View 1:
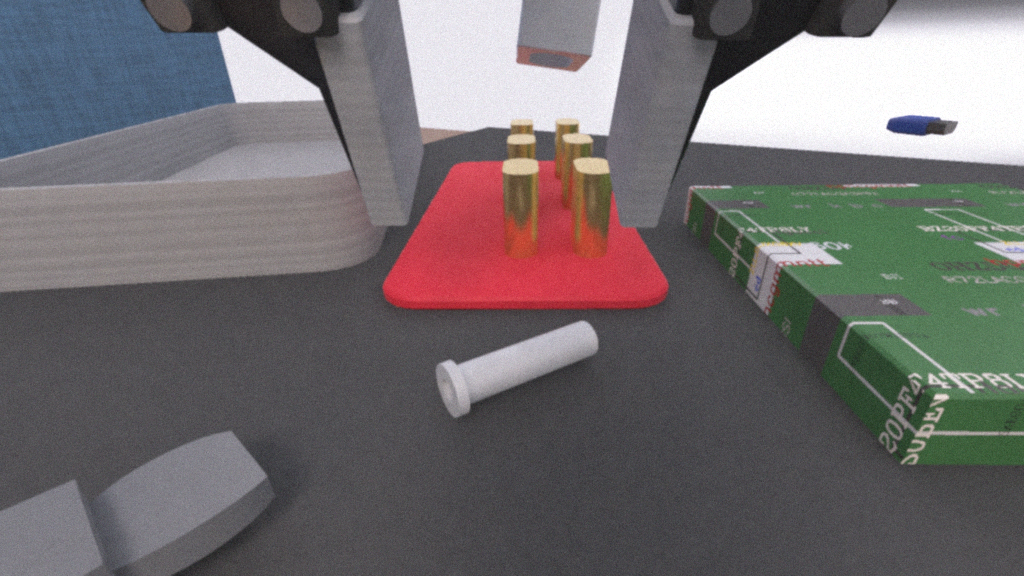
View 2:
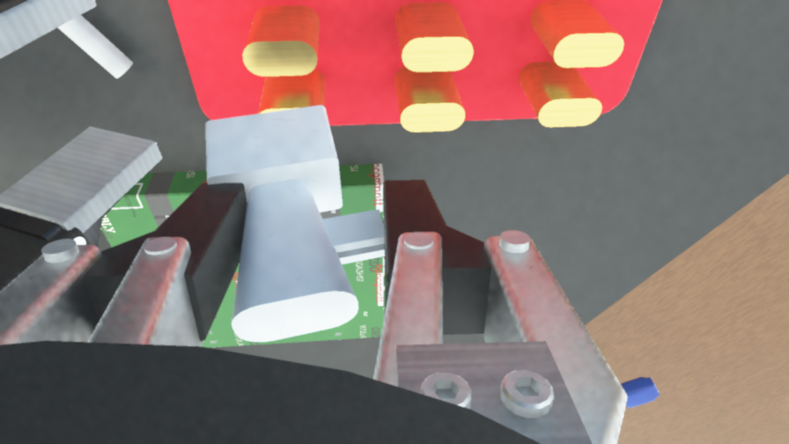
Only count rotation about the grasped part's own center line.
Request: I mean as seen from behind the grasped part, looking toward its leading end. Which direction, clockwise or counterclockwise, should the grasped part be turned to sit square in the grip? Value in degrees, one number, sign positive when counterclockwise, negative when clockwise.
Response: 1
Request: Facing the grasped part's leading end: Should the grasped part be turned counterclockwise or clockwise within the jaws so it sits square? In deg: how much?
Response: 1 degree clockwise
